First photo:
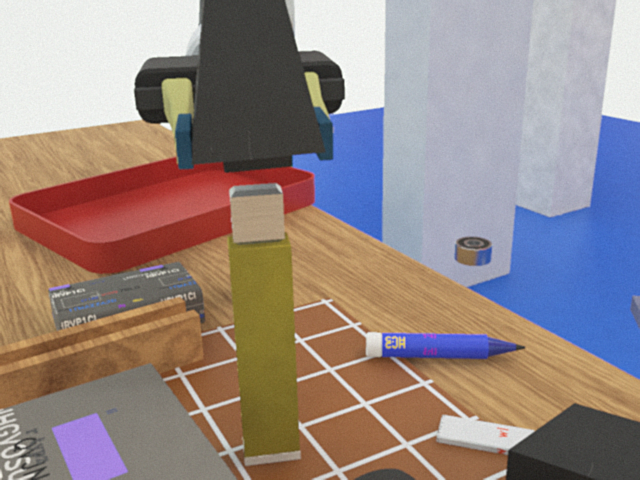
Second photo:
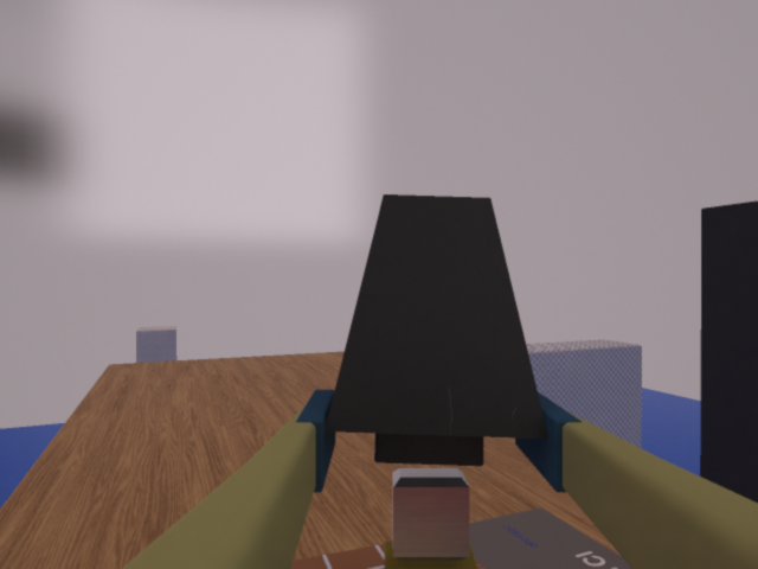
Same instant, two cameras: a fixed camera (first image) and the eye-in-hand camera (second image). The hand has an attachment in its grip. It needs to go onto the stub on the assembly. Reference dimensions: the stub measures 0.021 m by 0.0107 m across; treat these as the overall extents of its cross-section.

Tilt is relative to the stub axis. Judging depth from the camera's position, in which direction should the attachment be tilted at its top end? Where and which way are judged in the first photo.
Away from the camera's position
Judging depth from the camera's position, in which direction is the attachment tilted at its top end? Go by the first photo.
Toward the camera's position
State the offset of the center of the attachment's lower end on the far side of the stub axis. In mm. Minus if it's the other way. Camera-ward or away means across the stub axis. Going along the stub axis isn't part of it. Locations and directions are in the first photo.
9.0
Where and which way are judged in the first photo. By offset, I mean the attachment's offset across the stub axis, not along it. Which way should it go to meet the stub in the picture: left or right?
Left
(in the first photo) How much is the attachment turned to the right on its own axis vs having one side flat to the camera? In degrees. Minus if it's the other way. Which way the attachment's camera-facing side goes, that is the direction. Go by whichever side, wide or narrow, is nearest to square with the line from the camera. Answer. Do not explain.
3
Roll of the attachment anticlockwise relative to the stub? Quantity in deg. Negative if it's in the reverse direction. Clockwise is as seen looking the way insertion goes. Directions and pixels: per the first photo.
0
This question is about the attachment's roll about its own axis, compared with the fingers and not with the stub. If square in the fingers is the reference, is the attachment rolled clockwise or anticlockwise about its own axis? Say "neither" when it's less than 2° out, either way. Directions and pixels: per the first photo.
neither
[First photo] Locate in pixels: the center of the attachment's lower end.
(257, 162)
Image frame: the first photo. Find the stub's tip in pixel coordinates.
(255, 187)
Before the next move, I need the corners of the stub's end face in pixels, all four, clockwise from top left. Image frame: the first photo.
(234, 186), (275, 183), (277, 188), (234, 191)
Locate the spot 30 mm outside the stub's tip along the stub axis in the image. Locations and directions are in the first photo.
(250, 113)
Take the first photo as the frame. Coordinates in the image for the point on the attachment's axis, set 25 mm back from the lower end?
(252, 103)
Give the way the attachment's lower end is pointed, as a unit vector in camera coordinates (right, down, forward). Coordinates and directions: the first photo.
[0.04, 0.88, 0.46]
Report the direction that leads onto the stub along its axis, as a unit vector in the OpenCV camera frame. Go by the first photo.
[0.02, 0.93, 0.37]
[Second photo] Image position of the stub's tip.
(429, 472)
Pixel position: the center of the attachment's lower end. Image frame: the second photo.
(426, 456)
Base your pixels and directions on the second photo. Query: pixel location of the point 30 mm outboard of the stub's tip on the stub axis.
(429, 367)
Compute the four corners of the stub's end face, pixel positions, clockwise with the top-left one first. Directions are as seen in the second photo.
(399, 468), (457, 468), (461, 477), (400, 477)
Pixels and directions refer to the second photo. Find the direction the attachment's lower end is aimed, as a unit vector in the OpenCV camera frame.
[-0.03, 1.00, -0.09]
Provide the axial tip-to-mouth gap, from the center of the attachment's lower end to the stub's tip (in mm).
7.8
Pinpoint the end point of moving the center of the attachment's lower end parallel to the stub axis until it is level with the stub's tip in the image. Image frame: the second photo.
(426, 485)
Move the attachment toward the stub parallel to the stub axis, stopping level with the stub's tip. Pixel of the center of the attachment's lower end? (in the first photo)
(258, 180)
